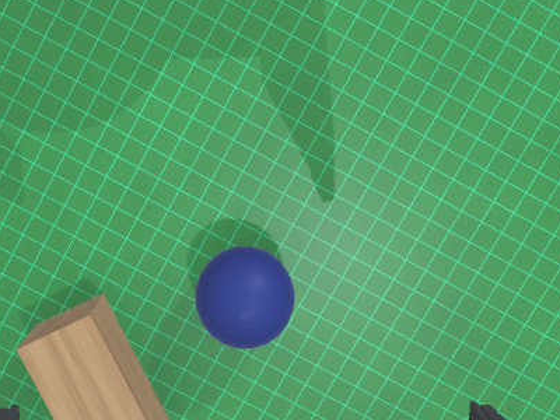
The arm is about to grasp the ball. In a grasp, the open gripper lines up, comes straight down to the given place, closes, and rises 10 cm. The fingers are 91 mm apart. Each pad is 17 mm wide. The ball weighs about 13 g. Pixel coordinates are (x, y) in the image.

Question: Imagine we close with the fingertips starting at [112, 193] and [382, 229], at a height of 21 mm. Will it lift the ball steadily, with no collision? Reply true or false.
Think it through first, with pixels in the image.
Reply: Way in: clear.
Between the pads: nothing. They close 6 mm to the side of it.
Answer: false
